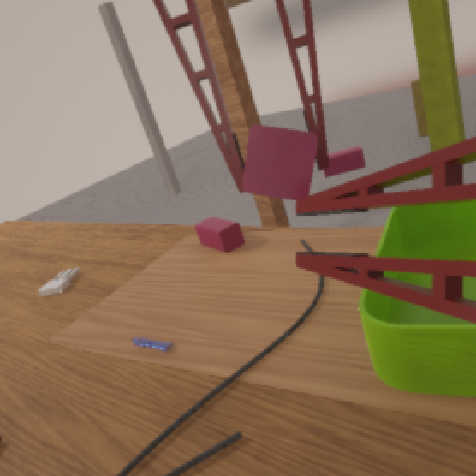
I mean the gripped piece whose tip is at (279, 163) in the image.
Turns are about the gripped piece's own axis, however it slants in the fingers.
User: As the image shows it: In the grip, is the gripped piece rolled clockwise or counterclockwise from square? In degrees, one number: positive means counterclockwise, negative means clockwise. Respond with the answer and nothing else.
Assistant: -24
